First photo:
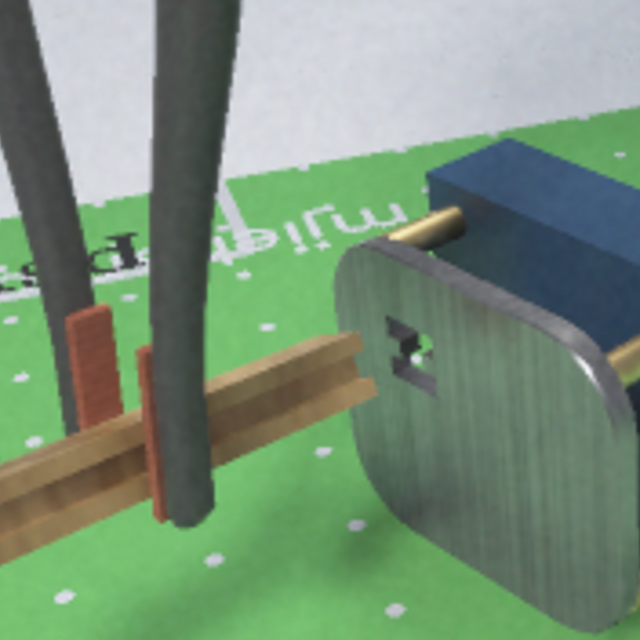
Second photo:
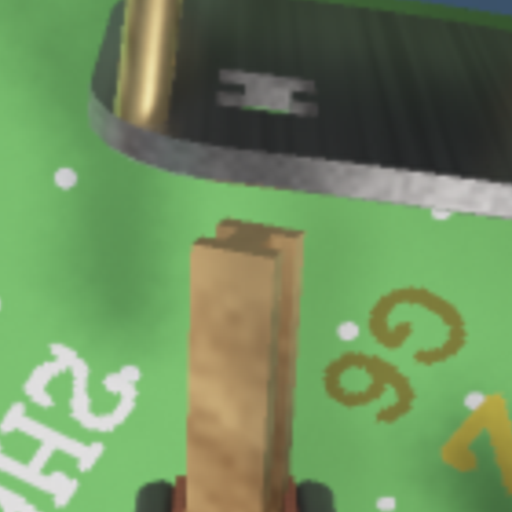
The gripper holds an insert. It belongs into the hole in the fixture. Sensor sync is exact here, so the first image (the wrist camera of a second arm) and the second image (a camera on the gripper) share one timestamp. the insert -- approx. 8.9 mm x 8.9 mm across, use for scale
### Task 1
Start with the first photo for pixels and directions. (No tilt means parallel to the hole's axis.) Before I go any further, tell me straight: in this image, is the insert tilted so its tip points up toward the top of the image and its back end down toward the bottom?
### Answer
No
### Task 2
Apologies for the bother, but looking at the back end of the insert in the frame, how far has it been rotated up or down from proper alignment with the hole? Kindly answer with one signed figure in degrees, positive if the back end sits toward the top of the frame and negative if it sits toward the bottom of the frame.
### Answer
+2°
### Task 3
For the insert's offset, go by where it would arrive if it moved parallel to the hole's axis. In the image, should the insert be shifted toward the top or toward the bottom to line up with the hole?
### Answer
Toward the bottom
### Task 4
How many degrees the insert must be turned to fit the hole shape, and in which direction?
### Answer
23° clockwise
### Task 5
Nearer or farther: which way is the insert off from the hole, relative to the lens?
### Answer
Nearer
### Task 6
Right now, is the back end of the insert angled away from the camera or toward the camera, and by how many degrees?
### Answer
Toward the camera, 8 degrees
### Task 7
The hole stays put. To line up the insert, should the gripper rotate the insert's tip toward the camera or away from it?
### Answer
Rotate the tip 8° toward the camera.
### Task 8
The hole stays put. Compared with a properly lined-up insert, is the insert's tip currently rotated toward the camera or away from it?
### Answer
The tip is rotated 8° away from the camera.
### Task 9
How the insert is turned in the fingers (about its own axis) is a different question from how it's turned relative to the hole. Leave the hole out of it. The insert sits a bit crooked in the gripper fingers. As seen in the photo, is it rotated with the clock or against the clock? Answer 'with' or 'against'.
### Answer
against
